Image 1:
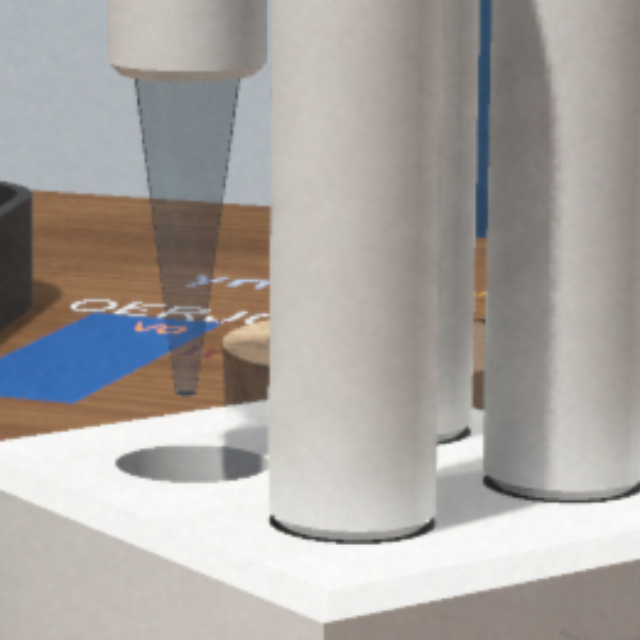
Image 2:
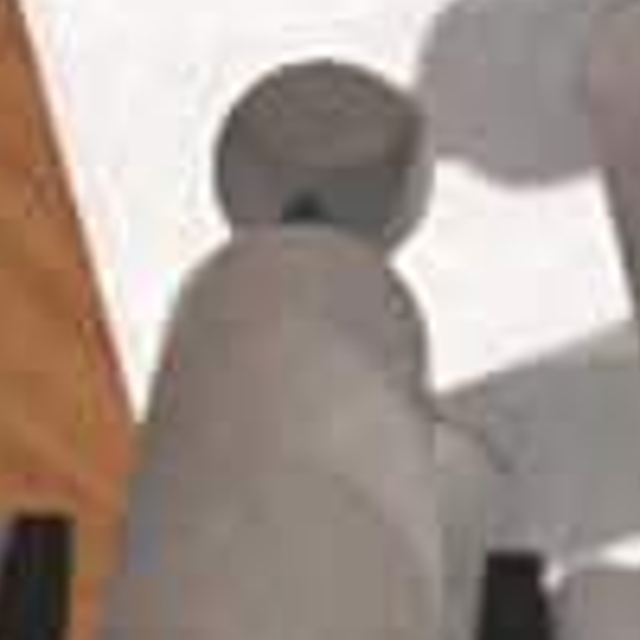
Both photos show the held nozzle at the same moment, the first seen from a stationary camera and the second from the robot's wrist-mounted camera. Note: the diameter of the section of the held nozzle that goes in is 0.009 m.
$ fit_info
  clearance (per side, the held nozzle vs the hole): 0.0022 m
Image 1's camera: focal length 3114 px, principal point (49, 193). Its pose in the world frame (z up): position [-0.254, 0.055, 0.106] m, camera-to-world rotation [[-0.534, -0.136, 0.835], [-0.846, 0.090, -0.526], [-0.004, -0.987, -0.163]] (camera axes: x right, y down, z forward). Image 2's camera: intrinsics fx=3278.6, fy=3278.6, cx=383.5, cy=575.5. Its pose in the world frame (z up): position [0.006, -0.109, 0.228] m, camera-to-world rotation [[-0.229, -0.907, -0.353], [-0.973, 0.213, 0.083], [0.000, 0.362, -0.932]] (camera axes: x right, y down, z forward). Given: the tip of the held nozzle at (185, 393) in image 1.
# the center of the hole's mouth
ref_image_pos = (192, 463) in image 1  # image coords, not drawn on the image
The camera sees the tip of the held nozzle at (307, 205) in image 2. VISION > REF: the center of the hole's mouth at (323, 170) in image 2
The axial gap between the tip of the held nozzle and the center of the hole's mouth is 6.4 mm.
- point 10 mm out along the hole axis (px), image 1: (192, 350)
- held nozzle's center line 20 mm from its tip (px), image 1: (186, 162)
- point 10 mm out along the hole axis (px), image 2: (320, 214)
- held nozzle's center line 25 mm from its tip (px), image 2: (296, 333)
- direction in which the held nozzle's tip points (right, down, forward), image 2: [0.00, -0.36, 0.93]
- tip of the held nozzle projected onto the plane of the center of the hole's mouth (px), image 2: (309, 178)
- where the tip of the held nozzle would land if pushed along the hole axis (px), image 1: (185, 465)
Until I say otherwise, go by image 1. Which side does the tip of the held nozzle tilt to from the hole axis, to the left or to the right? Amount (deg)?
0°
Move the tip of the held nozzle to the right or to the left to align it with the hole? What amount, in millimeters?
0.6 mm right
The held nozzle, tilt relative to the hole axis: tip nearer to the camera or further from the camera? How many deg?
0°
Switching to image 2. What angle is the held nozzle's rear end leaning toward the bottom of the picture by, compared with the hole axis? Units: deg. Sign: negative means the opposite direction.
0
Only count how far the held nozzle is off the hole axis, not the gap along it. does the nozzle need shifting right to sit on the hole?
yes
